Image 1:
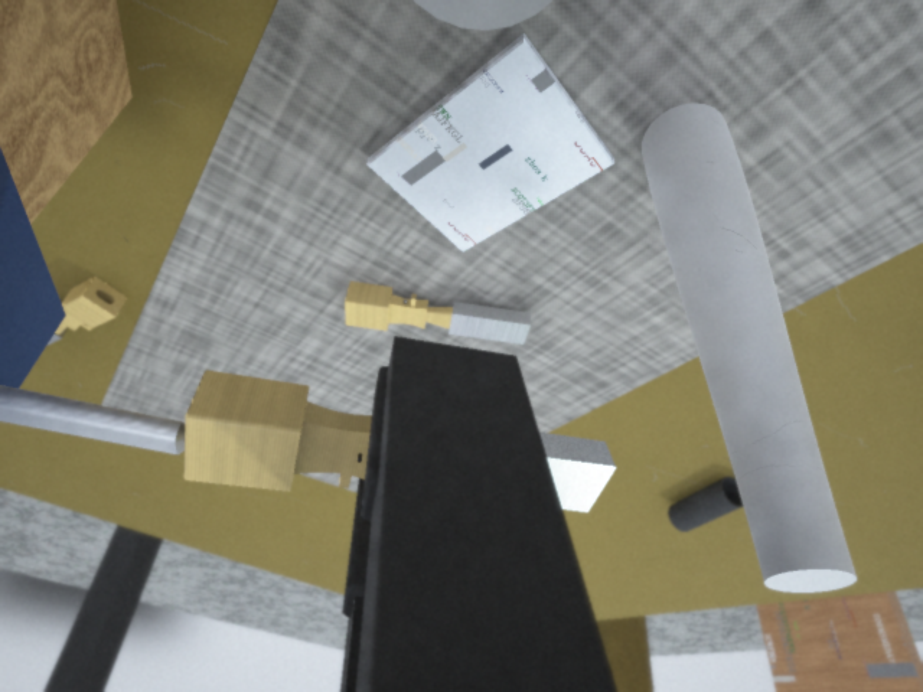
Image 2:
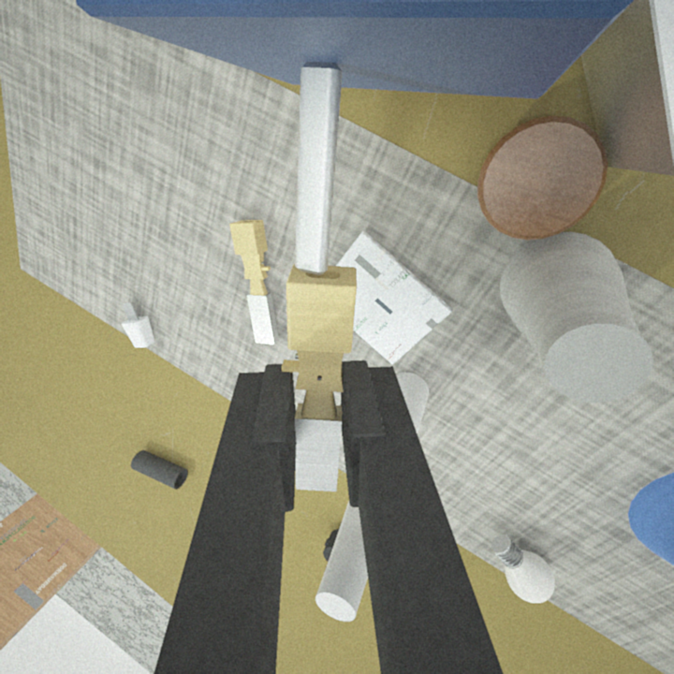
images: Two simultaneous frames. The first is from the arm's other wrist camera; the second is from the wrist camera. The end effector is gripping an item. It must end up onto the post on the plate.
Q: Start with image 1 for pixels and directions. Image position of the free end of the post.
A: (186, 439)

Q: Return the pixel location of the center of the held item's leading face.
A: (194, 424)

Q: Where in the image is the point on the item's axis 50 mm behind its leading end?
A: (476, 461)

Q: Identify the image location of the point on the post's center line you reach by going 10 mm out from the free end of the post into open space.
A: (247, 451)

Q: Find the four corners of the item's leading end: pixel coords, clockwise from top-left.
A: (205, 367), (202, 431), (183, 482), (184, 415)

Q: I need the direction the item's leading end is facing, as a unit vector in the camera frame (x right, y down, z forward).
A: [-0.96, -0.17, -0.24]

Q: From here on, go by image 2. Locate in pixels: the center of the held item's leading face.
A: (323, 274)

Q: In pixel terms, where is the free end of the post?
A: (311, 271)

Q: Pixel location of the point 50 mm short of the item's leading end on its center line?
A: (318, 429)

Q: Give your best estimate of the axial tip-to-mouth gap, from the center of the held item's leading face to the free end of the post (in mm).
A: 0.8 mm

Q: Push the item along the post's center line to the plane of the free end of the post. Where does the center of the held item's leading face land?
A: (323, 271)

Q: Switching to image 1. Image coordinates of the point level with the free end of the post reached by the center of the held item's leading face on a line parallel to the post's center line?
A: (189, 423)

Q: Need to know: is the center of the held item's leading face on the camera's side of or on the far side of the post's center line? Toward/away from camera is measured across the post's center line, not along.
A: Camera's side

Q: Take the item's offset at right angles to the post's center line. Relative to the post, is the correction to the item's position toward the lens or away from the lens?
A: Away from the lens

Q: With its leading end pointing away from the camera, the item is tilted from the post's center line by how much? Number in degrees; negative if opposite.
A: -1

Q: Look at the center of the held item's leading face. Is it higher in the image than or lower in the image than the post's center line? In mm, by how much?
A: Higher, 2.7 mm

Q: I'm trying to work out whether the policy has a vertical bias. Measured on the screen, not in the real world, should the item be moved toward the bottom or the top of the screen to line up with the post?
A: Bottom

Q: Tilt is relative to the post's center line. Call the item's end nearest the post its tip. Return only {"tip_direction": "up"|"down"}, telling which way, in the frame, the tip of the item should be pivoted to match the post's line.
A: {"tip_direction": "up"}

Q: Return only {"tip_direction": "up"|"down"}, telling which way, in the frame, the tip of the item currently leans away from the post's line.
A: {"tip_direction": "down"}

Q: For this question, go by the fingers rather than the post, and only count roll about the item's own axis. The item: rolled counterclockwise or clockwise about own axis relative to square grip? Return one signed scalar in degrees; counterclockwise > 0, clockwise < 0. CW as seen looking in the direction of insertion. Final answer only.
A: 6

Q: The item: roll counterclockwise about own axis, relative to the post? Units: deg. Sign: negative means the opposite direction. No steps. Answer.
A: -19
